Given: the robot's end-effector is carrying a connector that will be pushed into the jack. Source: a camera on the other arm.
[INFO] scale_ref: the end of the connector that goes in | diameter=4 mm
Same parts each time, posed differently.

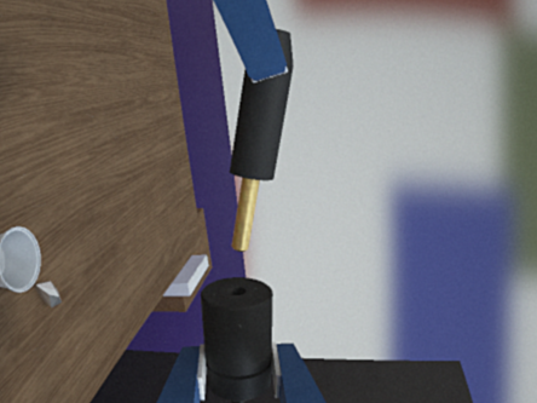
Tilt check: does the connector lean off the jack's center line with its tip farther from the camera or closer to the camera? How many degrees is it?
Farther, 1 degree
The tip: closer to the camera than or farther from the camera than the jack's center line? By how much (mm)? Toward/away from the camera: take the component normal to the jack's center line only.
Farther, 1 mm

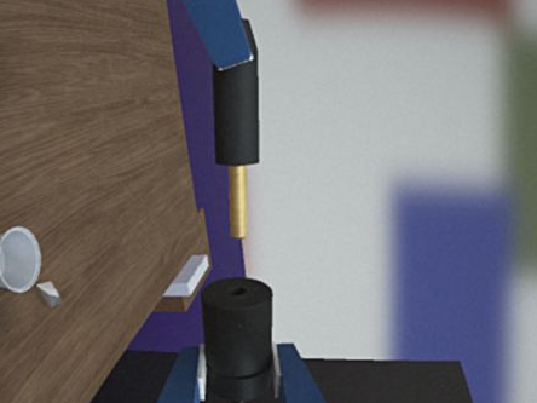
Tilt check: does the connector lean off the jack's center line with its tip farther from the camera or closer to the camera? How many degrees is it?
0 degrees
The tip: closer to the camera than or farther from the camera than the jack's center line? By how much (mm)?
Farther, 3 mm

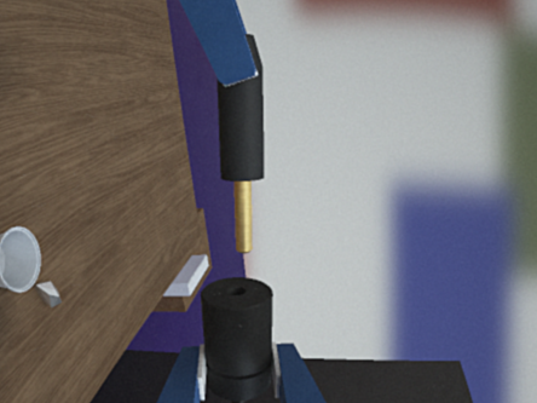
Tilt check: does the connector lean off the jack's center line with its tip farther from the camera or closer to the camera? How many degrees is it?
0 degrees
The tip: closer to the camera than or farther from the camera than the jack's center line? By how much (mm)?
Farther, 3 mm

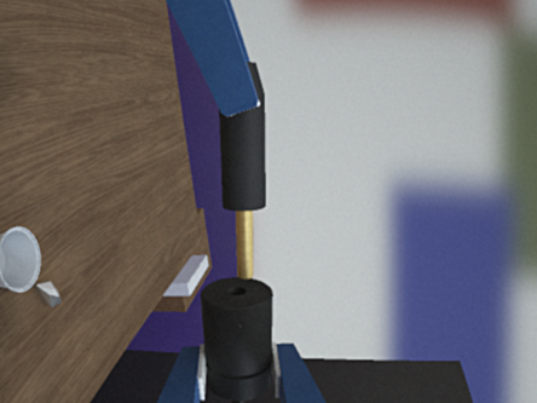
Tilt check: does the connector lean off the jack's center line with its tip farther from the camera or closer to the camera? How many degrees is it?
0 degrees
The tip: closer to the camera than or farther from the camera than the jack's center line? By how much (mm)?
Farther, 2 mm

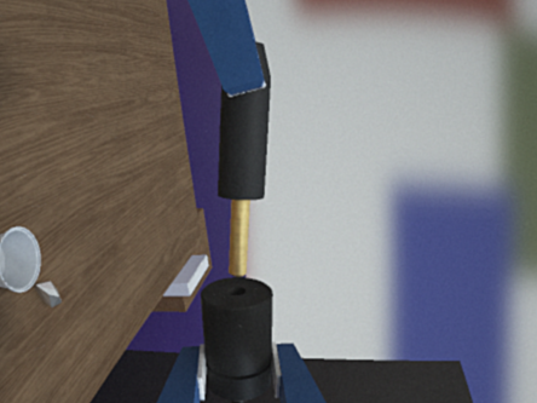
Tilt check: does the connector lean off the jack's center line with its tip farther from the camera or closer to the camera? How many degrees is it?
Closer, 2 degrees
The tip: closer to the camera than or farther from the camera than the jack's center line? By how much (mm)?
Closer, 5 mm

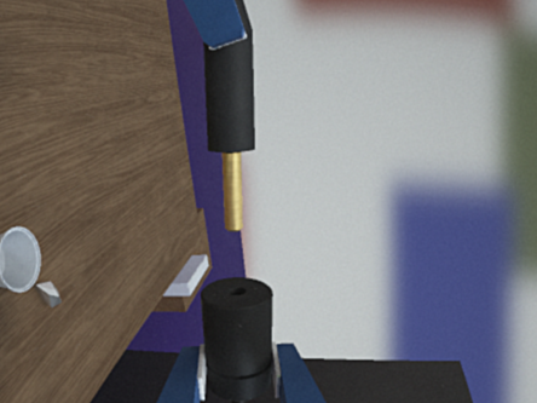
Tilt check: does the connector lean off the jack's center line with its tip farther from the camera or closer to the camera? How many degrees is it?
0 degrees
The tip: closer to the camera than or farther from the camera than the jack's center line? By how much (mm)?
Closer, 2 mm

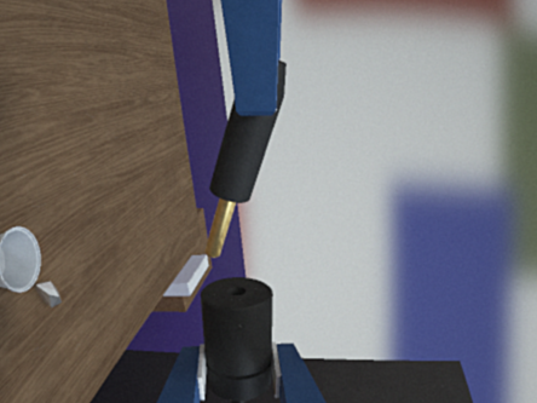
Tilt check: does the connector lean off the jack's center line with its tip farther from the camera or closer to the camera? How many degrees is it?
Farther, 13 degrees
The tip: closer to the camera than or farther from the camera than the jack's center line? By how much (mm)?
Farther, 9 mm

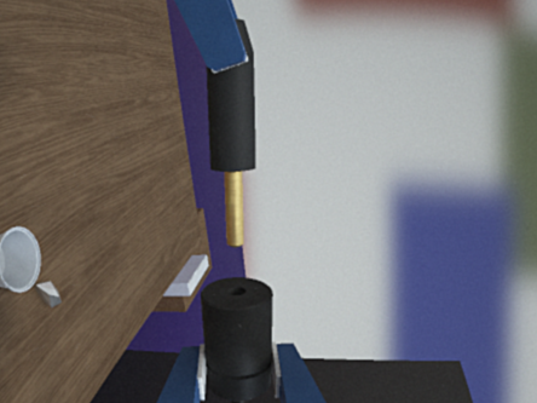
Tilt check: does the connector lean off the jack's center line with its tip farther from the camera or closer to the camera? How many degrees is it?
0 degrees
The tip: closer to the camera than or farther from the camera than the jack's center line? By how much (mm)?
0 mm
